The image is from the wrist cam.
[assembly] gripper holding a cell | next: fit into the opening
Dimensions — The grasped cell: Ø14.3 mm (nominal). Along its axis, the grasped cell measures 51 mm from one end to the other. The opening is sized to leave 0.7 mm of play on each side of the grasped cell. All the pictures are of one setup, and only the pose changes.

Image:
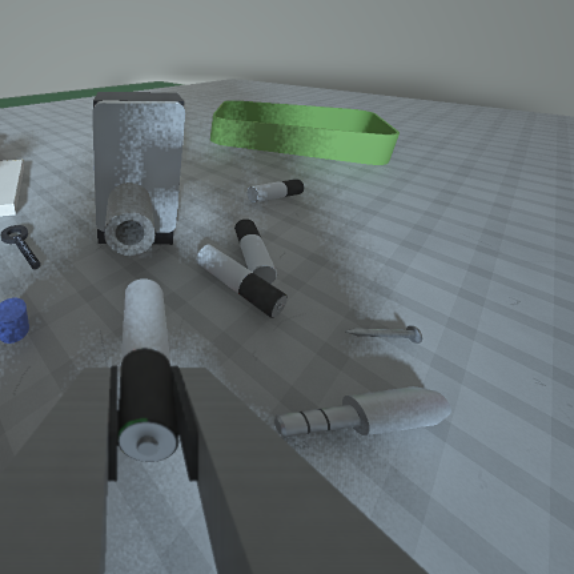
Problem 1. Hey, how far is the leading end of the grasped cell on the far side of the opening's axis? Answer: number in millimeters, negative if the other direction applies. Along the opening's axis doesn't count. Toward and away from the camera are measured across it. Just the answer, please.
-6
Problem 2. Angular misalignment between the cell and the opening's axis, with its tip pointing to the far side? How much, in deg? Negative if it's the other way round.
5
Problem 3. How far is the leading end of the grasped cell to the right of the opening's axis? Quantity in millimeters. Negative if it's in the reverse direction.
5

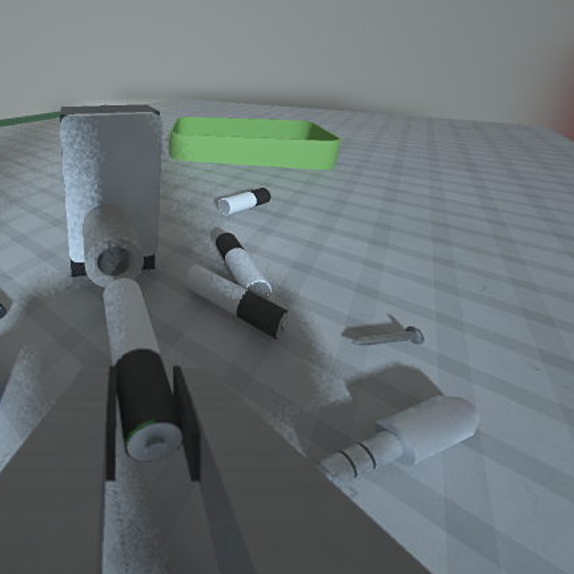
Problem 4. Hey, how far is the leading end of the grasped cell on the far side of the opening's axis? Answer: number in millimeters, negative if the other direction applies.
-4
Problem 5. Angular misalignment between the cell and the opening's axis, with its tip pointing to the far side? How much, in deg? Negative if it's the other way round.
0

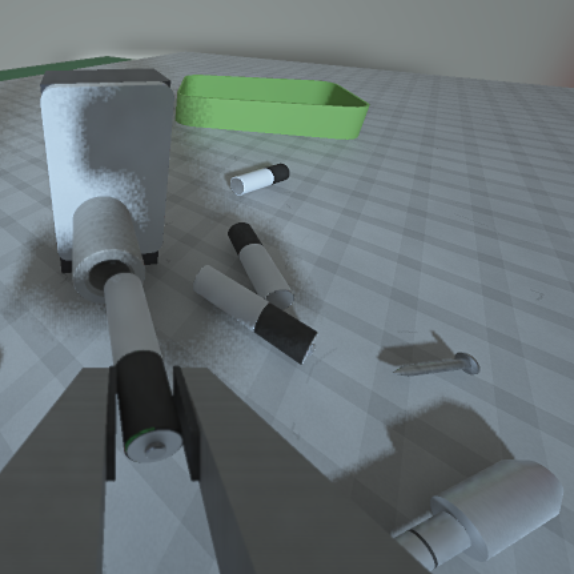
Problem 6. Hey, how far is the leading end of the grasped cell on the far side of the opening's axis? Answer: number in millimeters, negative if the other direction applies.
5
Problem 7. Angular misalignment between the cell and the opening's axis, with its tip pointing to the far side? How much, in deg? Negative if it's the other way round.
3
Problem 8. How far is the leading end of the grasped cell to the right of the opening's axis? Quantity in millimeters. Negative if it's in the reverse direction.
4

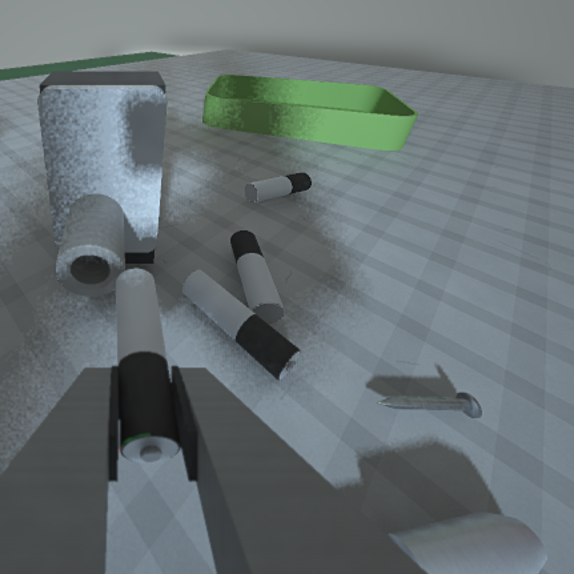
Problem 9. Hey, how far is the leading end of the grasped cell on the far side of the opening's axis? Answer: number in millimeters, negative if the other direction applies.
-1
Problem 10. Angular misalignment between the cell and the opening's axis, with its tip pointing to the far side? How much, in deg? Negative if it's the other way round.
0
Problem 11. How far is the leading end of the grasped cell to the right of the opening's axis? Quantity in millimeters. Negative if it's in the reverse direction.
17

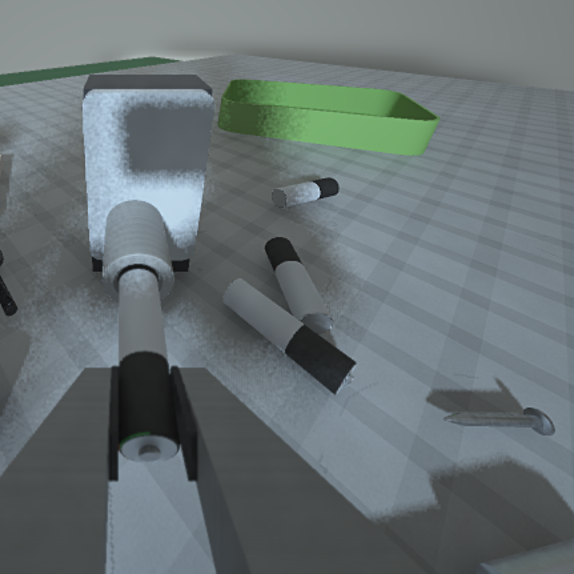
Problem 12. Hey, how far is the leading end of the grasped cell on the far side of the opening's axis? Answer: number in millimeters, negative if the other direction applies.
0
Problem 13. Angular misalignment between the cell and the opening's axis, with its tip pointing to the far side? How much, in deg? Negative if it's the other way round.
0
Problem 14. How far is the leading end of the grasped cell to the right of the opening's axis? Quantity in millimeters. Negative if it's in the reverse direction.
0

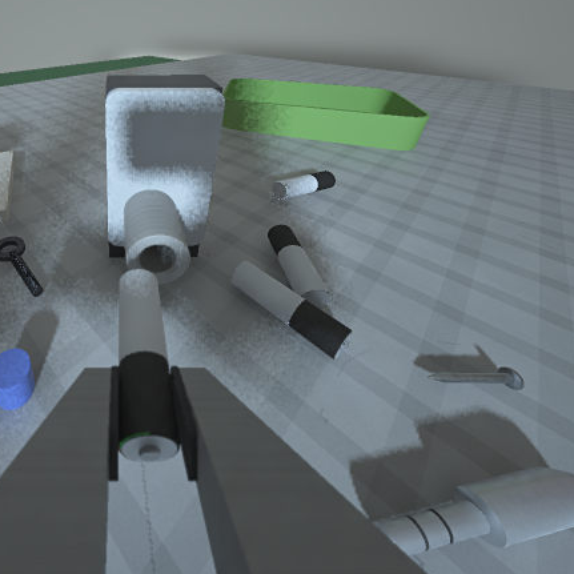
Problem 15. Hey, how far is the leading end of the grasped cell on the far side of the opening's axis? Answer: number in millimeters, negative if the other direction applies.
-4
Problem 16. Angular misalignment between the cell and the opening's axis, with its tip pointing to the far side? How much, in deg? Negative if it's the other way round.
0
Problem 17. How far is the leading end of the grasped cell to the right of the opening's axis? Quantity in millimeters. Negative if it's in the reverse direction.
-9

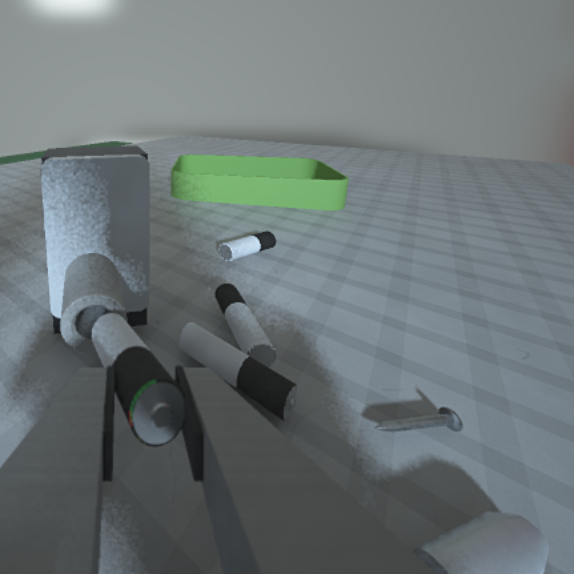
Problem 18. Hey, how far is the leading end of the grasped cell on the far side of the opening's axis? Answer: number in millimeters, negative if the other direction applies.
-2
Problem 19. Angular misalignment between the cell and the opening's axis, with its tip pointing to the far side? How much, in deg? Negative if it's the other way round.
19
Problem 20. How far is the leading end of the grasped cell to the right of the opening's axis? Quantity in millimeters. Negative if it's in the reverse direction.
6
